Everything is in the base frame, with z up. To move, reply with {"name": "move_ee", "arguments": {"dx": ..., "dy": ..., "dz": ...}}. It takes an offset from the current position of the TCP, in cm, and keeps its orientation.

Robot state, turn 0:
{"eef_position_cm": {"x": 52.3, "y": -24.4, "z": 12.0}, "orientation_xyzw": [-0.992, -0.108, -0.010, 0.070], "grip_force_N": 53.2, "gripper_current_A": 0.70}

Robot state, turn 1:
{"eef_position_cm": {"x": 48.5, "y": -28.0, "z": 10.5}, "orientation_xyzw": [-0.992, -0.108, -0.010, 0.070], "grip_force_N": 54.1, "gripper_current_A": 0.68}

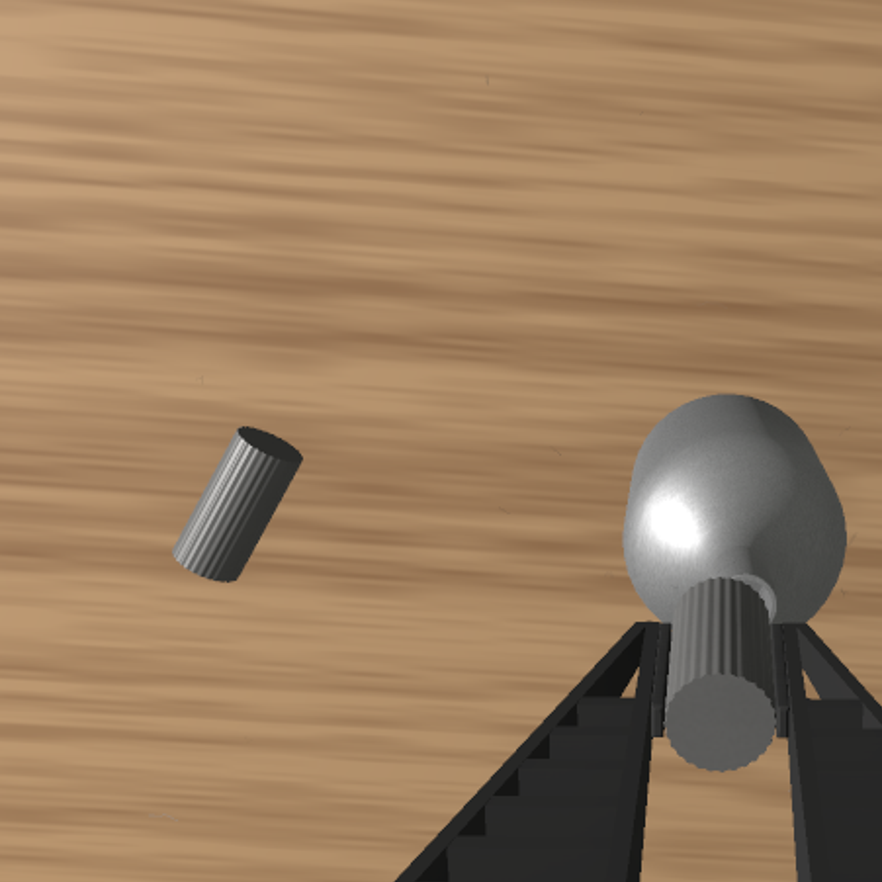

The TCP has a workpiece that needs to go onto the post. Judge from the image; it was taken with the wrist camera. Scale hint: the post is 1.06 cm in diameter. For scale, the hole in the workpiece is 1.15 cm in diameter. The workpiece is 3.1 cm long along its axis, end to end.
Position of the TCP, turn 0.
{"x": 52.3, "y": -24.4, "z": 12.0}
